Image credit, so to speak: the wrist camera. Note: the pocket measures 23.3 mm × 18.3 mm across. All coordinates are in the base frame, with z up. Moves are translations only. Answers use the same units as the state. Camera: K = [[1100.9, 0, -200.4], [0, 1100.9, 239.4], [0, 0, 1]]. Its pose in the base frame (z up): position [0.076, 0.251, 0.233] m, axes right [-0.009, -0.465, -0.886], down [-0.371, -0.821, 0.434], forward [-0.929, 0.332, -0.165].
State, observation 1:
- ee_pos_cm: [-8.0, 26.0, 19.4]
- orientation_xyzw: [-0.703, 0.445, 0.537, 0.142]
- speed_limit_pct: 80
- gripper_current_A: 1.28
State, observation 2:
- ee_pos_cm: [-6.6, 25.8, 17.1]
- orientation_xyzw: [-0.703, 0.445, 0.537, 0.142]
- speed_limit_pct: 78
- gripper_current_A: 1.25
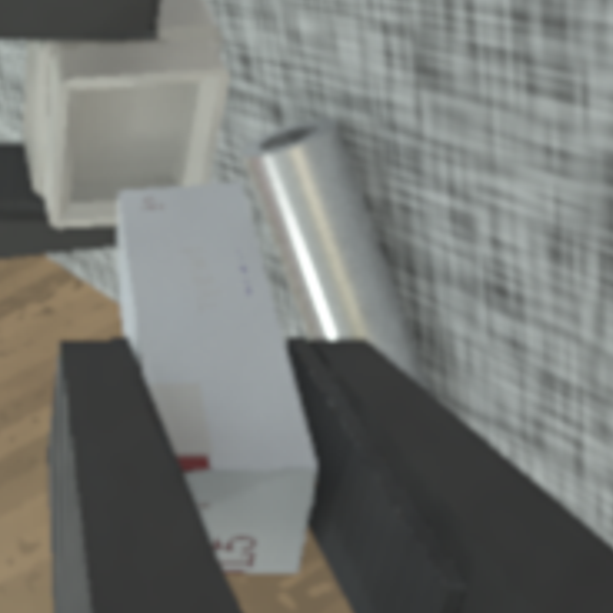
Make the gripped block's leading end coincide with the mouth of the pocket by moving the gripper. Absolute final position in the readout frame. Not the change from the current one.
[-6.9, 27.4, 16.6]
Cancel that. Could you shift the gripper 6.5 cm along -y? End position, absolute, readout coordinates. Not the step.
[-6.6, 19.3, 17.1]
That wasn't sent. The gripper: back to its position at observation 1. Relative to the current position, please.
[-1.4, 0.2, 2.3]
